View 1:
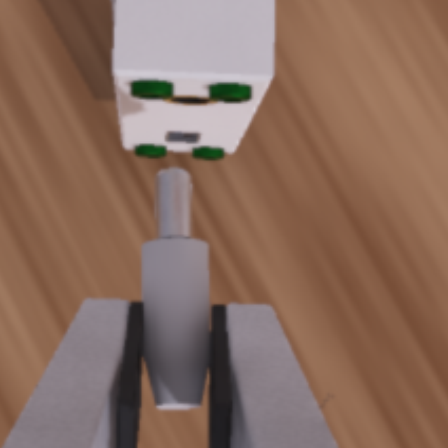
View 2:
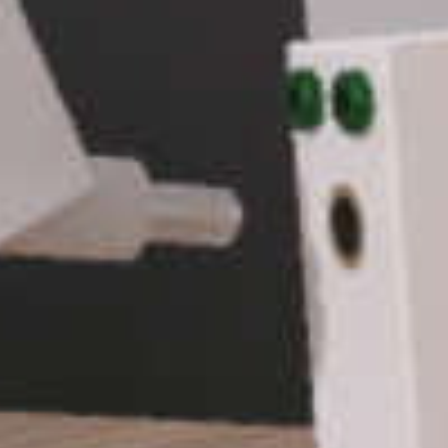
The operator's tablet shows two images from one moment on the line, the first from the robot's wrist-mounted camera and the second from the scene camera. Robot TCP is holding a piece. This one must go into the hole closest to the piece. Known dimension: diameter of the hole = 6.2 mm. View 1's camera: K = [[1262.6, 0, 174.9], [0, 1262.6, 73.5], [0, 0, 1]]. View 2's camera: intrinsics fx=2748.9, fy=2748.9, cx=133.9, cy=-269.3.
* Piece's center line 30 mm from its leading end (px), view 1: x=177, y=381
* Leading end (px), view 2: x=231, y=217
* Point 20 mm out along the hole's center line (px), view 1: x=185, y=234
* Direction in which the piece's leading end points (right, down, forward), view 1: [-0.03, -0.94, 0.35]
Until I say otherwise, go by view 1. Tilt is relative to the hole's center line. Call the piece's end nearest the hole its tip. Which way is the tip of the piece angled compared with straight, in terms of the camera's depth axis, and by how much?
Away from the camera, 9°
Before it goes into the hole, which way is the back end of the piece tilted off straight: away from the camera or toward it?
The back end is tilted 9° toward the camera.
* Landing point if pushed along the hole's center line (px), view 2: x=334, y=206
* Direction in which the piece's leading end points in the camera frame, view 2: [0.90, 0.14, 0.41]
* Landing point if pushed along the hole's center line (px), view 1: x=175, y=97
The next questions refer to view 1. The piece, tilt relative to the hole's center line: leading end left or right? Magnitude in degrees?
Left, 3 degrees
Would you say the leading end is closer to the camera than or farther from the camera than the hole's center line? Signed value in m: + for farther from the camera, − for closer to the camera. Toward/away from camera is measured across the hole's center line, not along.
-0.0019
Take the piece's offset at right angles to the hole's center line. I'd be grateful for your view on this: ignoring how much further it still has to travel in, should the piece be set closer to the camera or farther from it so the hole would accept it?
farther
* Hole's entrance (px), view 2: x=346, y=227
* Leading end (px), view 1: x=172, y=172
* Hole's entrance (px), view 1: x=190, y=100
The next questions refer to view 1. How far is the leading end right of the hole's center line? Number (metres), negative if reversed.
-0.0022
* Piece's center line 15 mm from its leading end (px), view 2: x=91, y=207
